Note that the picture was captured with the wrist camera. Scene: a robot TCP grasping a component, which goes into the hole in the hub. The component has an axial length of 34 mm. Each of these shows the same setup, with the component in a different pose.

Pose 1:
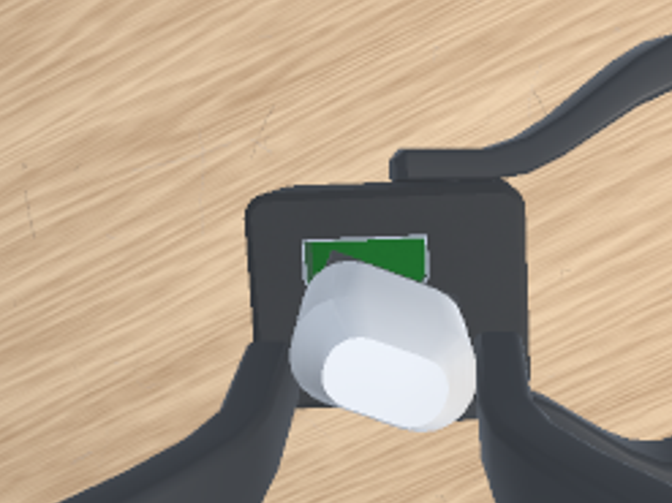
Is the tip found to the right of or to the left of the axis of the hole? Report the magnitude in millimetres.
Right, 4.5 mm
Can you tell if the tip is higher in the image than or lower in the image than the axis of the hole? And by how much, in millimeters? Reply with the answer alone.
Lower, 1.9 mm
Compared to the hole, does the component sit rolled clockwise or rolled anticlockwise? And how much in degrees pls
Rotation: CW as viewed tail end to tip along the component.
Clockwise, 24°
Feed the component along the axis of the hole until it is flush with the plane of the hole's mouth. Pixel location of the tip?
(391, 283)
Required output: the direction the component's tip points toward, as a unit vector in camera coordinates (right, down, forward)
[-0.10, -0.25, 0.96]

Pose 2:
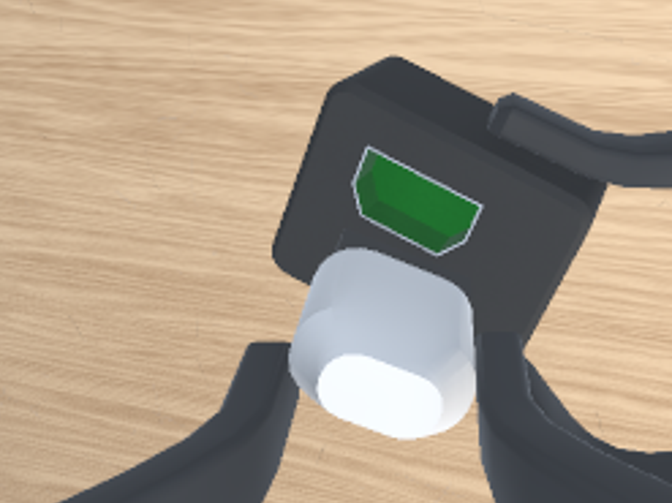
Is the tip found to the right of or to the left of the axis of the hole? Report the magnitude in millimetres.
Right, 3.6 mm
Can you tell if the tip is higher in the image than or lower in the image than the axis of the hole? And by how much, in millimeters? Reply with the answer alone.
Lower, 5.6 mm
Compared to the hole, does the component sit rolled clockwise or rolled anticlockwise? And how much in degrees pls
0°
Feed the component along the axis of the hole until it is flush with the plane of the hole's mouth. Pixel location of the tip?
(432, 238)
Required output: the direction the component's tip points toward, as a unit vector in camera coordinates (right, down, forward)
[-0.02, -0.40, 0.92]

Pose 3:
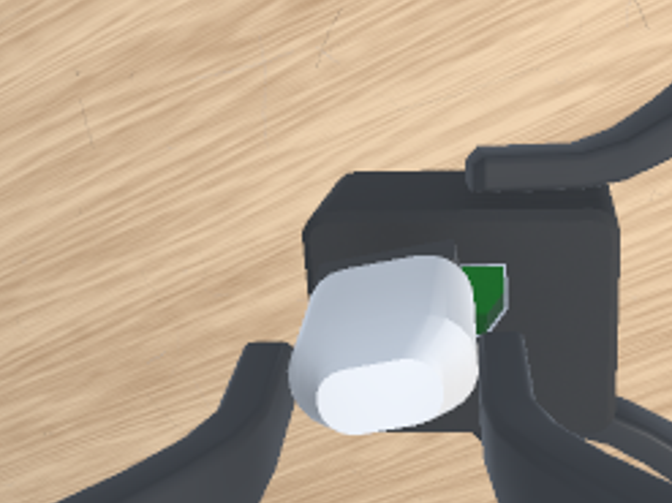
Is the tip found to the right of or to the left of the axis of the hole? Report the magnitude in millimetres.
Left, 7.2 mm
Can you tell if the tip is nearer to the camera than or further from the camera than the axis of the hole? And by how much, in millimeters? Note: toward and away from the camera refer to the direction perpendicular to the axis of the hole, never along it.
Nearer, 2.3 mm
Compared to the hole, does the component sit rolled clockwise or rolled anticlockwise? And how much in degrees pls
Anticlockwise, 9°
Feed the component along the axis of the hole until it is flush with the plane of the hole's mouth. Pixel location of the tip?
(398, 274)
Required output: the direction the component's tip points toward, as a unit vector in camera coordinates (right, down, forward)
[-0.02, -0.40, 0.92]

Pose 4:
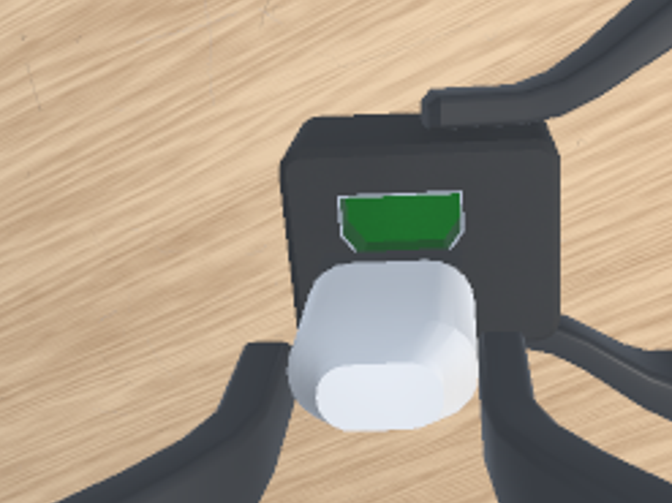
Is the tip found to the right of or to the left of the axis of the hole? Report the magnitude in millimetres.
0.0 mm
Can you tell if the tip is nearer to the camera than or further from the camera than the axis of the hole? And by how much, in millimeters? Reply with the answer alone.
0.0 mm
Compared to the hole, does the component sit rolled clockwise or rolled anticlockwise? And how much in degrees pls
0°
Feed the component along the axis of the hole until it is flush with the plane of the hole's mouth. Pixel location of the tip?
(401, 226)
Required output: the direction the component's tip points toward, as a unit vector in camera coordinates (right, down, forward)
[-0.02, -0.40, 0.92]
